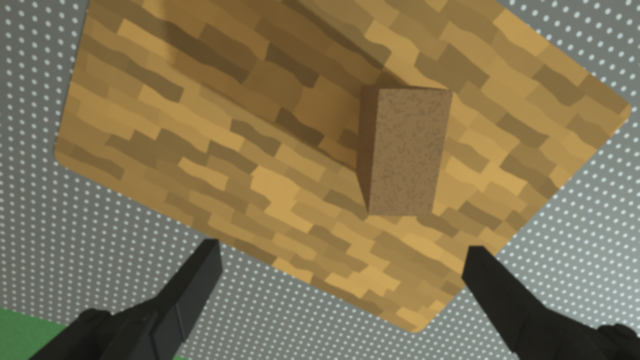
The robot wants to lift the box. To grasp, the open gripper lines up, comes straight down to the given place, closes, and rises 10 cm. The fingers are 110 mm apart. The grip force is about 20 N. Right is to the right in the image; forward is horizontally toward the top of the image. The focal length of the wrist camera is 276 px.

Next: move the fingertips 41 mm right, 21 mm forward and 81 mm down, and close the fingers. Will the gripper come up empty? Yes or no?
No

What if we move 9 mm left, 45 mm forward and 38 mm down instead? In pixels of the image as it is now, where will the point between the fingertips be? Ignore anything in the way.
(322, 141)

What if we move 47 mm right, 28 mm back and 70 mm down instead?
(400, 231)
